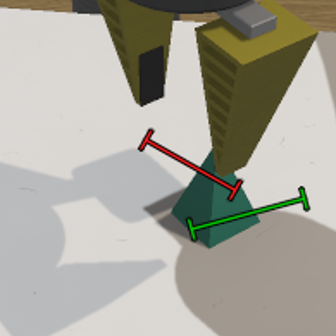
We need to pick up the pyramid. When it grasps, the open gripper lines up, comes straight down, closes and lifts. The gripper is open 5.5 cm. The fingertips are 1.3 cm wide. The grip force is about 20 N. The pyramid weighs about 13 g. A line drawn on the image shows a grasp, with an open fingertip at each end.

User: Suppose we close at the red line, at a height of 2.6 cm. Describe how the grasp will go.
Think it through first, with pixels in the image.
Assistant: Open fingertips: [146, 140] and [235, 190]
Way in: clear.
The fingers overlap it by 2.0 cm from their tips.
Width at the pads: 1.4 cm
Once gripped, the pads press on it about 20° from head-on.
Weight: about 13 g
Center of mass: [215, 199], 0.1 cm horizontally from the middle of where it's gripped
The pads can hold that.
Answer: It's held firmly, and lifts cleanly.
